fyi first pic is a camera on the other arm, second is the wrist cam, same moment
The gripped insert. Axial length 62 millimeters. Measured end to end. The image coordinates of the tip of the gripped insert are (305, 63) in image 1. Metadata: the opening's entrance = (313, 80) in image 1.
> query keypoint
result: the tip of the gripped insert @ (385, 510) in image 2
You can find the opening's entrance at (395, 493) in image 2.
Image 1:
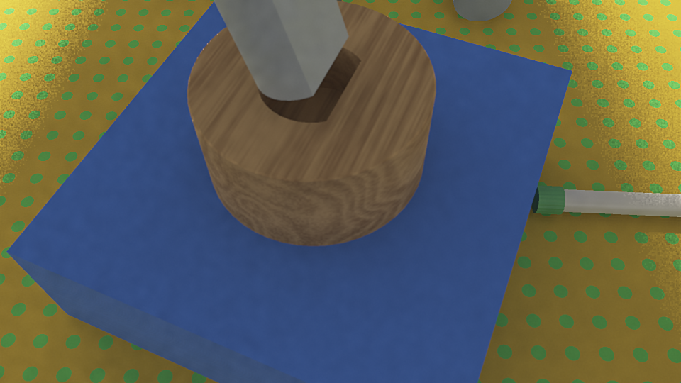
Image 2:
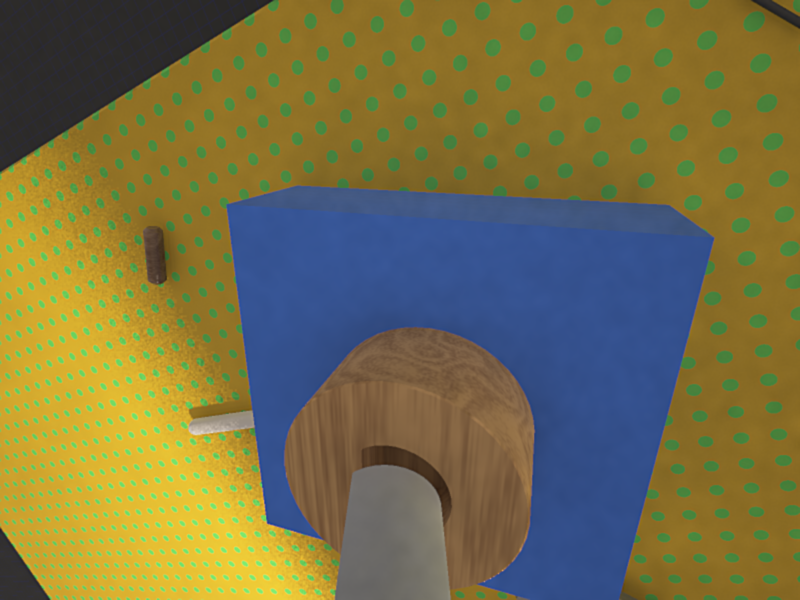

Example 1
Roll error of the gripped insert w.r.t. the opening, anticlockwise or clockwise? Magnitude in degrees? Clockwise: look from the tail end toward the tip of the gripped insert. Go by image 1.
0.0 degrees
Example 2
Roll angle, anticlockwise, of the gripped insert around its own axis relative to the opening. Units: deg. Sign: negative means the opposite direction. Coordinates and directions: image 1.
0.0
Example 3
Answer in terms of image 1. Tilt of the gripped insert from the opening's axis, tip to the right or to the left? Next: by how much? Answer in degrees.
right, 15.0 degrees
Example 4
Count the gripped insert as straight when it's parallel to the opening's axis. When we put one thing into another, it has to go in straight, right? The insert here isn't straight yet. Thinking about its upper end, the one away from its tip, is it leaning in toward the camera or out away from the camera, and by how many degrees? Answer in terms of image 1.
Out away from the camera, 7.1 degrees.
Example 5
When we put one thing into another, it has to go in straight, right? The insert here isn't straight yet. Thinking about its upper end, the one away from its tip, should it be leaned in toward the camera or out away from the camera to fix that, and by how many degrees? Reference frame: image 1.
In toward the camera, 7.1 degrees.
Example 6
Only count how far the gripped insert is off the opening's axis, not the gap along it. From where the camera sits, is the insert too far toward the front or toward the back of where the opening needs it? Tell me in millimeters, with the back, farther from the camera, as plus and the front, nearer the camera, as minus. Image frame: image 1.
-3 mm
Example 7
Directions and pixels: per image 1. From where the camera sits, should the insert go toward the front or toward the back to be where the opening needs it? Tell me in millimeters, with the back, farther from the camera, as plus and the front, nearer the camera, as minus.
+3 mm
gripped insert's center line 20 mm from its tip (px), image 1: (283, 11)
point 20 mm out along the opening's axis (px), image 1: (310, 35)
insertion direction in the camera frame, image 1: [0.01, 0.56, 0.83]
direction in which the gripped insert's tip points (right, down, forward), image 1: [0.28, 0.62, 0.74]
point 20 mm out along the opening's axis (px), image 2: (374, 542)
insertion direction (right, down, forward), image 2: [0.30, -0.34, 0.89]
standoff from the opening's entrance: 11 mm
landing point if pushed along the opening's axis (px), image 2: (396, 484)
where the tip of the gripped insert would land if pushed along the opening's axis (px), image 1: (307, 87)
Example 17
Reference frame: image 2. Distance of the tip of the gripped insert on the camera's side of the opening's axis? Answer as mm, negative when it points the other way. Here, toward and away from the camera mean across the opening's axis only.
4
